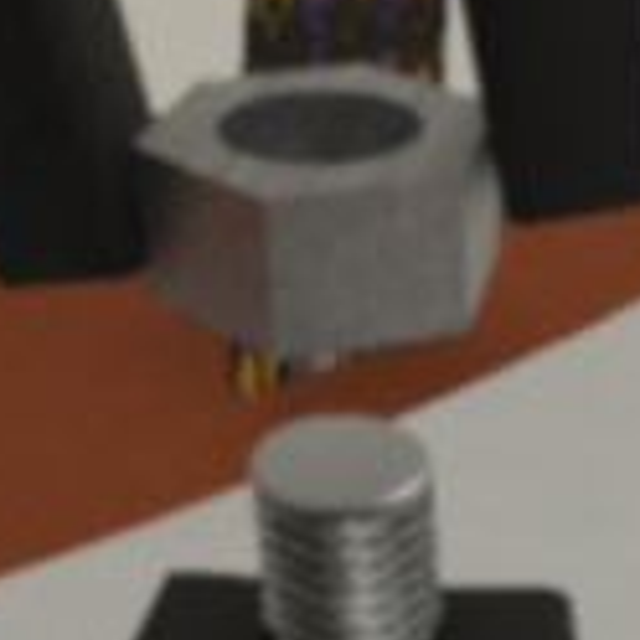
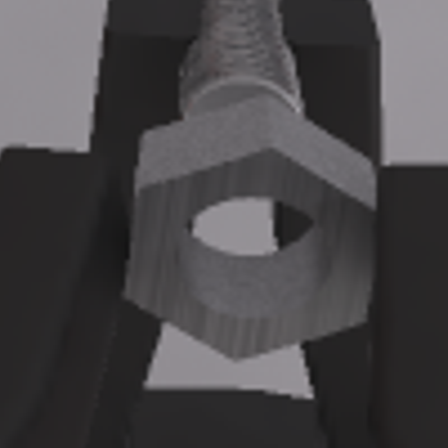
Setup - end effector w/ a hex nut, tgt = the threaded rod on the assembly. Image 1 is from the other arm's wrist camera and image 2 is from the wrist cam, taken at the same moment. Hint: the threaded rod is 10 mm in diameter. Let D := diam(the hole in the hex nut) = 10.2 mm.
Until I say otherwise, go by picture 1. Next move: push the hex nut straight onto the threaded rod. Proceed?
Yes. It's lined up and straight, so guide it straight on.
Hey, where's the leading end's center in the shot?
[327, 276]
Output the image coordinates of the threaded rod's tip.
[339, 458]
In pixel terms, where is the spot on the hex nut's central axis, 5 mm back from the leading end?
[322, 189]
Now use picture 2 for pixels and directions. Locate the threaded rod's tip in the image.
[243, 130]
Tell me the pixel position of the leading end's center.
[248, 199]
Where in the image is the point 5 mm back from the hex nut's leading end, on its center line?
[251, 233]
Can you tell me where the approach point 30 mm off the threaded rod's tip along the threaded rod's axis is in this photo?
[261, 345]
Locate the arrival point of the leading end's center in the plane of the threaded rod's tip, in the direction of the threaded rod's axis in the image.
[243, 130]
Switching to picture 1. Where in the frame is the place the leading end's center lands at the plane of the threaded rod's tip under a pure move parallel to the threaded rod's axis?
[339, 457]
